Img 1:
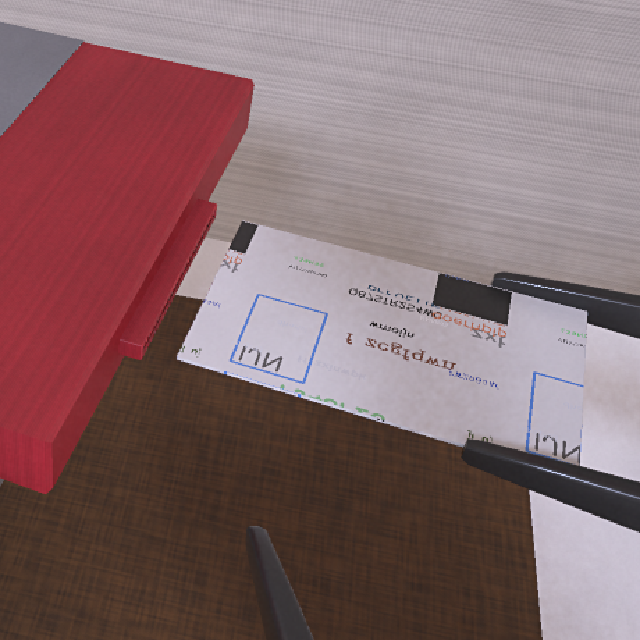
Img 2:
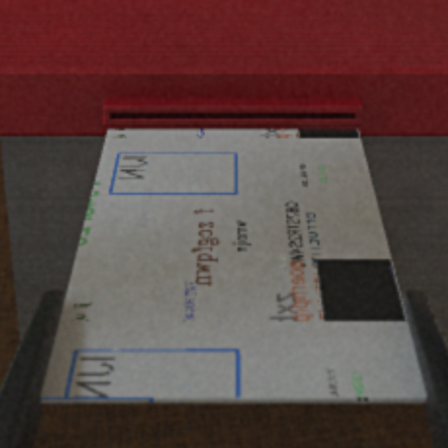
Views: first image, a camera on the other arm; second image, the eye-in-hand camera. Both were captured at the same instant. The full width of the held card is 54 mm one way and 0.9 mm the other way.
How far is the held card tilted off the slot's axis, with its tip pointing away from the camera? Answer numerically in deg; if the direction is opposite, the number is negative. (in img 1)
0
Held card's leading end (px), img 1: [211, 284]
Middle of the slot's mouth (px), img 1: [182, 276]
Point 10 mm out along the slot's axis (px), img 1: [221, 287]
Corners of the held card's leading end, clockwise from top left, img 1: [240, 223], [240, 225], [178, 355], [178, 352]
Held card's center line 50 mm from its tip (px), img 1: [418, 343]
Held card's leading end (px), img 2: [233, 130]
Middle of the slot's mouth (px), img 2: [232, 116]
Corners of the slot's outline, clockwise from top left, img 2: [113, 113], [352, 113], [352, 119], [113, 119]
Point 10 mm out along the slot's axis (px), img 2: [232, 136]
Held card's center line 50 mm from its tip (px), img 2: [233, 258]
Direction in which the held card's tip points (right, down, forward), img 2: [0.00, -0.39, 0.92]
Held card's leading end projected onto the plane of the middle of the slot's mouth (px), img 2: [233, 116]
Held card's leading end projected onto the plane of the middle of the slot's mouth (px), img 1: [182, 276]
